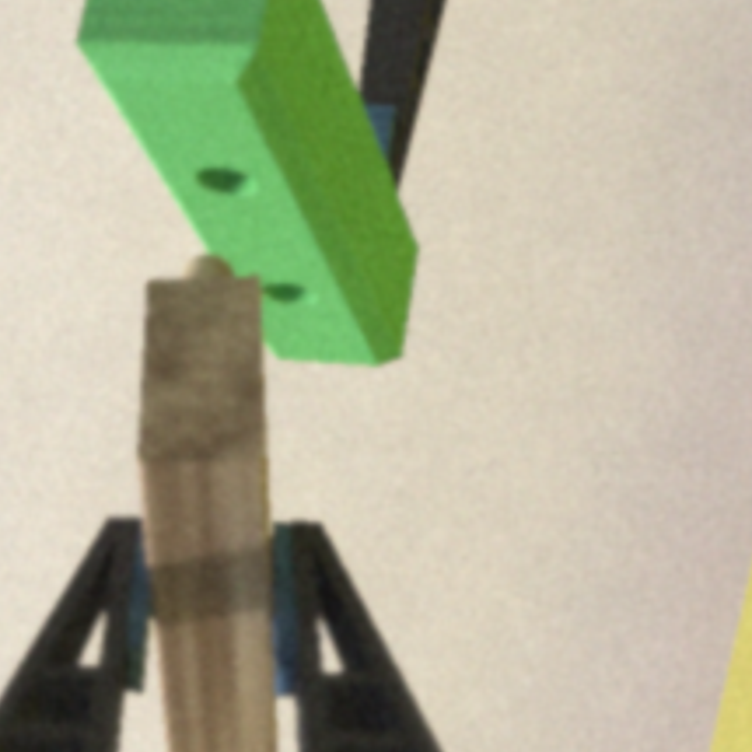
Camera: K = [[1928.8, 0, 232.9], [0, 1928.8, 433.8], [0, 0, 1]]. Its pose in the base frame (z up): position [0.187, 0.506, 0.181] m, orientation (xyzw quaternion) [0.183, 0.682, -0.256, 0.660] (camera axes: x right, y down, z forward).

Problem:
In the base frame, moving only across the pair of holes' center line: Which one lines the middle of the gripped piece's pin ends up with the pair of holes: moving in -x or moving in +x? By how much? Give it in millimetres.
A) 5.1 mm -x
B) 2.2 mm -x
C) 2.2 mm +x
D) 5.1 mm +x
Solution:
D

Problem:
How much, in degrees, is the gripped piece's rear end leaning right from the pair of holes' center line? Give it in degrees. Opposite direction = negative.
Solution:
6

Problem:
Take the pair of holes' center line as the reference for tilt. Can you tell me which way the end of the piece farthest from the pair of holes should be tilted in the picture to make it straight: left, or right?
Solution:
Left

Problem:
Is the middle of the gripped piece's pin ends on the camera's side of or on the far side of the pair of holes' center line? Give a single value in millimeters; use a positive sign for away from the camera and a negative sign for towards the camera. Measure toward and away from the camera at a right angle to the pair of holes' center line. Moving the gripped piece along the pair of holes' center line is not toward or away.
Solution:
-5.3

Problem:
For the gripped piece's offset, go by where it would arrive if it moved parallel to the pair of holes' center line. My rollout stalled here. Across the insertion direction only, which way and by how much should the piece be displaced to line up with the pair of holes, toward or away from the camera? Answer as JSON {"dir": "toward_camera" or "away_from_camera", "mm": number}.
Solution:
{"dir": "away_from_camera", "mm": 5.3}

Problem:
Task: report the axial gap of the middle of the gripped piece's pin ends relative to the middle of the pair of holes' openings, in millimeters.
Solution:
17.4

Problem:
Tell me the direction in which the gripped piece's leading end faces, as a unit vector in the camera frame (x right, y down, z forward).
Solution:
[0.00, -0.65, 0.76]

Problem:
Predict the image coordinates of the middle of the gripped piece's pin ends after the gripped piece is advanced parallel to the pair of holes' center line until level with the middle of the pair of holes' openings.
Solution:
[246, 217]

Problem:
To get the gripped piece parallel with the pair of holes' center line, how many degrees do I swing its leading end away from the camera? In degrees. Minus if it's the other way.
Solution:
-32

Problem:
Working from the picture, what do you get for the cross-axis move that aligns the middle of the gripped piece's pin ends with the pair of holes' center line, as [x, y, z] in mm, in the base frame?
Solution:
[5.1, -1.6, -1.5]

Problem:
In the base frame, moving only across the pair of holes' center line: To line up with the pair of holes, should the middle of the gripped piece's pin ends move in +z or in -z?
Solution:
-z

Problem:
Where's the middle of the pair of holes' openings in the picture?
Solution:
[259, 241]

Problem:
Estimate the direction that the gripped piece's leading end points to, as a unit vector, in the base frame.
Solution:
[0.23, -0.97, 0.08]

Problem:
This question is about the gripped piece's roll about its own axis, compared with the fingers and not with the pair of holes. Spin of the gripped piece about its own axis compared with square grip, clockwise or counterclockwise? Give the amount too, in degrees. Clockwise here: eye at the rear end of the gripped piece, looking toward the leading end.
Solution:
4° counterclockwise

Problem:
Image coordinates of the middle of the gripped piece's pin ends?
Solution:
[215, 384]

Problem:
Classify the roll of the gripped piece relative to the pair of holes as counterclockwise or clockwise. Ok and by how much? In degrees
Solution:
10° clockwise

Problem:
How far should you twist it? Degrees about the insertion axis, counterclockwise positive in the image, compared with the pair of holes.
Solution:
+10

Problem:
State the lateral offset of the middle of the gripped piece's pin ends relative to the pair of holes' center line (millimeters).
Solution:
5.5
